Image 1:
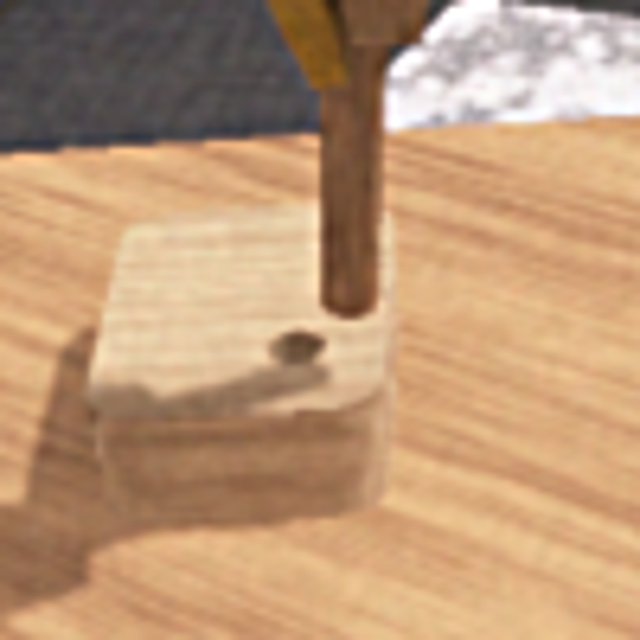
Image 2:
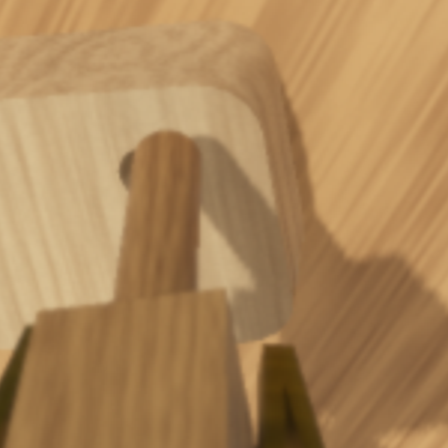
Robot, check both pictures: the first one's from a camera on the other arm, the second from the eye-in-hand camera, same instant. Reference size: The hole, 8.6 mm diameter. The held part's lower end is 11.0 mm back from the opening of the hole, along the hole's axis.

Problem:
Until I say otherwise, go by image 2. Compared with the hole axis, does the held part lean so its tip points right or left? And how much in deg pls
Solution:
Left, 5.2°

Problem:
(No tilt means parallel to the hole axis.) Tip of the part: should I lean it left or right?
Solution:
Right.

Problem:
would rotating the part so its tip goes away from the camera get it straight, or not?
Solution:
no

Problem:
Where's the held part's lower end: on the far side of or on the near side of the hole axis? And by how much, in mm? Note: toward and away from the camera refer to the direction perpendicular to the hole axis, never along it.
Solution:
Near side, 10.4 mm

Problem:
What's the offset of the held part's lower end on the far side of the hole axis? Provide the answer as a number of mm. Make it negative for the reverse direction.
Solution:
-10.4

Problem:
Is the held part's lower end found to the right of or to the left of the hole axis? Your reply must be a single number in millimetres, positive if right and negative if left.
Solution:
1.5

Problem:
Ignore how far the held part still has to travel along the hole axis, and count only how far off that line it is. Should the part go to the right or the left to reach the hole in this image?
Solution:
The left
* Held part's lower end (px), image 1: (349, 299)
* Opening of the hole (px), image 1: (296, 347)
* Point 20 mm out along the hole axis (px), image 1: (281, 220)
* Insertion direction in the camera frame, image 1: [0.11, 0.68, 0.72]
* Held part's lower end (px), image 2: (167, 160)
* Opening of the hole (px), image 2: (150, 174)
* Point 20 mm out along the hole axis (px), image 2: (120, 265)
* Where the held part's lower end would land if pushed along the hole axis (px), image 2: (182, 114)
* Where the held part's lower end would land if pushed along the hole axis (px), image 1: (355, 367)

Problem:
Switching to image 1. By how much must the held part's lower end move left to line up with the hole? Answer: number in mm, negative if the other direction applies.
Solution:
8.0
